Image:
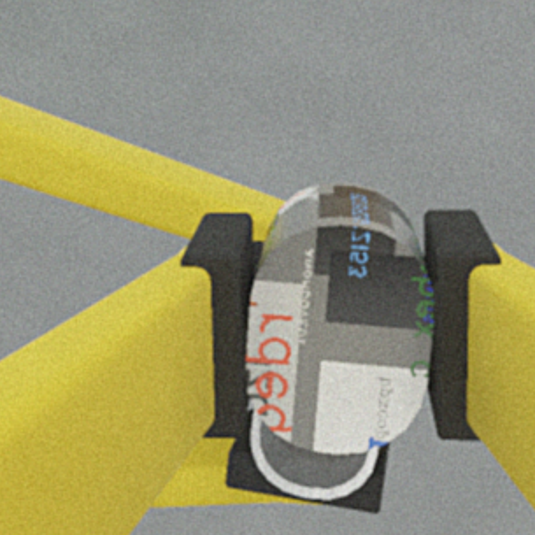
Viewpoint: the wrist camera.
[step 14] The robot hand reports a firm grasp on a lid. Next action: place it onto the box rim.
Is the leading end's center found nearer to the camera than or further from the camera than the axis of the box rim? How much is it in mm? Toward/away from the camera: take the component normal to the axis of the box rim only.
Nearer, 18.5 mm
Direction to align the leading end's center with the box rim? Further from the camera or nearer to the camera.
Further
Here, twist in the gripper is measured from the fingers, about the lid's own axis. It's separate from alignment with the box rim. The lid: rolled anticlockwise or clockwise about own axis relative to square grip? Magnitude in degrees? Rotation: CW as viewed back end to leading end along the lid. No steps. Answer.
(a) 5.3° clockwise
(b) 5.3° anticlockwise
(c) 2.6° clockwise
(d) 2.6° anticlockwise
a
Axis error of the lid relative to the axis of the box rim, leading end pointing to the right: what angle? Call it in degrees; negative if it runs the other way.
-5.8
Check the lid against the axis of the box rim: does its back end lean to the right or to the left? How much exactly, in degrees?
Right, 5.8°
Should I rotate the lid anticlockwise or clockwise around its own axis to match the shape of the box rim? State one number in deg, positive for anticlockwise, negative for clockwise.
-2.1
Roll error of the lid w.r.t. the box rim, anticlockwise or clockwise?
Anticlockwise
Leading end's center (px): (338, 281)
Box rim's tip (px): (316, 417)
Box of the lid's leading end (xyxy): [260, 183, 418, 376]
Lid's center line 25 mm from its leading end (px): (338, 339)
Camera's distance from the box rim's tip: 16.9 cm
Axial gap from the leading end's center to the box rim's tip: 1.1 mm
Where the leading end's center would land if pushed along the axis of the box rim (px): (339, 279)
